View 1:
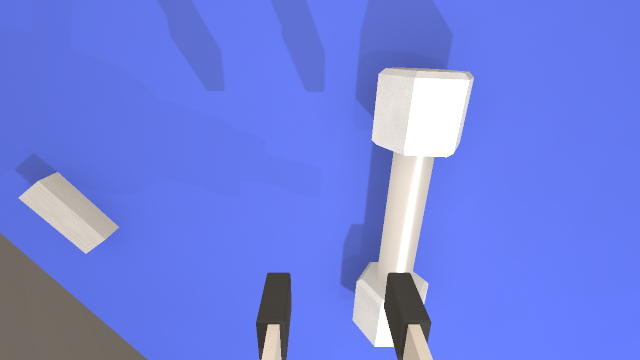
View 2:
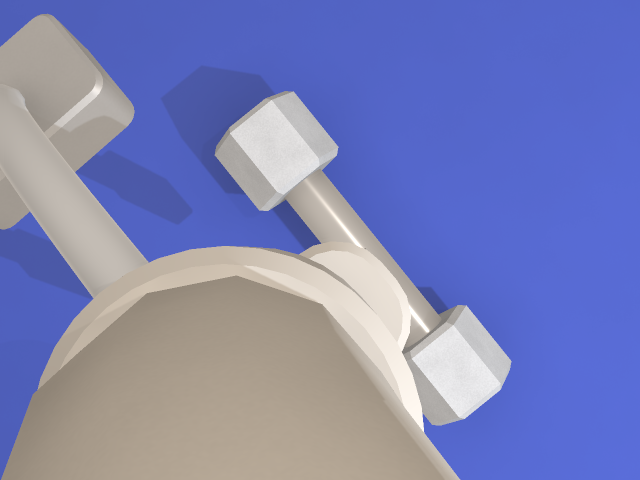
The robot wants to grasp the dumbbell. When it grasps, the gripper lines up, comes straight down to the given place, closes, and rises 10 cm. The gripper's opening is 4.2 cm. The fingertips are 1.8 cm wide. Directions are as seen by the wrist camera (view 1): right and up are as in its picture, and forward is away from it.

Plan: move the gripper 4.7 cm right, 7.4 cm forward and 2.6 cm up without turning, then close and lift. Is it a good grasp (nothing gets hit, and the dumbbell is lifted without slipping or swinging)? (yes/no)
yes

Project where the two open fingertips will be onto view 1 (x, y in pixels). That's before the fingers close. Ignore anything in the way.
(369, 213) and (430, 213)

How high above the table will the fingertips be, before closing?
1.4 cm

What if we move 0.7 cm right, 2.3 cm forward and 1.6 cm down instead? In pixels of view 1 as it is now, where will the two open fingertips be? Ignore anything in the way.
(309, 304) and (389, 304)

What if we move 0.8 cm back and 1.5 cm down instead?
(289, 334) and (389, 334)

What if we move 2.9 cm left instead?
(226, 289) and (320, 289)

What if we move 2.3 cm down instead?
(291, 341) and (385, 341)

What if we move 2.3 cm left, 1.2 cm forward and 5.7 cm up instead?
(245, 164) and (331, 165)
